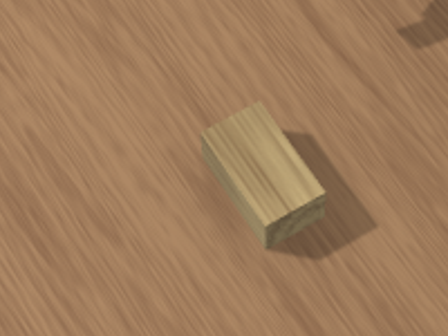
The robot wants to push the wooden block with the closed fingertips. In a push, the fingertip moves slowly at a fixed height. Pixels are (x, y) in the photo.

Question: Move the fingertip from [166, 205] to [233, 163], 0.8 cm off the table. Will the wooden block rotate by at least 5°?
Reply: Yes

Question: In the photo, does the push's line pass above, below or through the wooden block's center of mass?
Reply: Above it

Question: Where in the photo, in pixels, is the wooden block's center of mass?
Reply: [262, 174]
